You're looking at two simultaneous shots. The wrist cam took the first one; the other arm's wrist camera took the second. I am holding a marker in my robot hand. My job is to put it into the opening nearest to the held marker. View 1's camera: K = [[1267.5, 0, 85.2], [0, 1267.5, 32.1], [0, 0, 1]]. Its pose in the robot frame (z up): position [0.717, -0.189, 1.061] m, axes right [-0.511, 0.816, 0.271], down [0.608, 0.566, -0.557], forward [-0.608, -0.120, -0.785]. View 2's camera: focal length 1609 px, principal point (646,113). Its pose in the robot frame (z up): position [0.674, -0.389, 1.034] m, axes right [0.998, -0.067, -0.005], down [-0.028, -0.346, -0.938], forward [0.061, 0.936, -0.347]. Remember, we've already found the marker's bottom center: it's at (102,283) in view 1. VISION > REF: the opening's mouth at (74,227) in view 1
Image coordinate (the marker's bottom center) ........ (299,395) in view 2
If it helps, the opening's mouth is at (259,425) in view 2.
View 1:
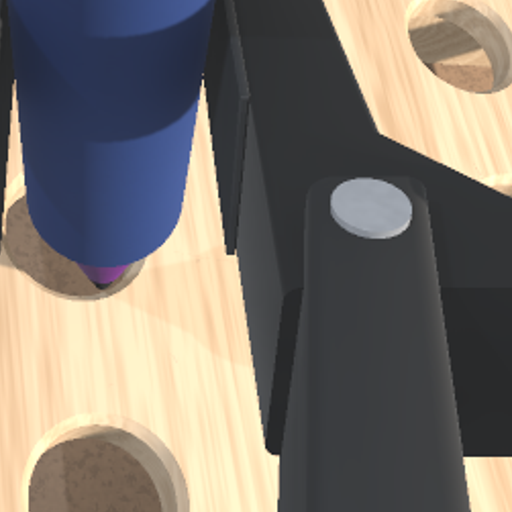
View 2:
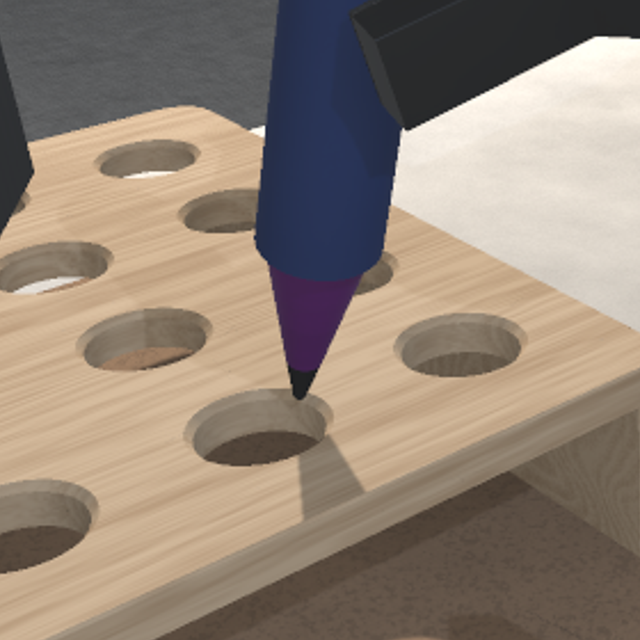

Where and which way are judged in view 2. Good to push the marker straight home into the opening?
No. Swing the marker's upper end 9° left and 13° farther from the camera, pivoting on its bottom. Shift the marker 0.0058 m left and 0.0059 m closer to the camera. Then slide it straight in.
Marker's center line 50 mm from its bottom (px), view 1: (107,89)
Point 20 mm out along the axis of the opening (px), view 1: (120,152)
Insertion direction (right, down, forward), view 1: [-0.27, 0.56, 0.79]
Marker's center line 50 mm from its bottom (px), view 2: (338,95)
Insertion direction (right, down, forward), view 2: [0.00, 0.94, 0.35]
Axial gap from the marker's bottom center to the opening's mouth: 0.0004 m
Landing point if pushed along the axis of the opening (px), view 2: (299,398)
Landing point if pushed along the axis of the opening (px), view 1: (101,284)
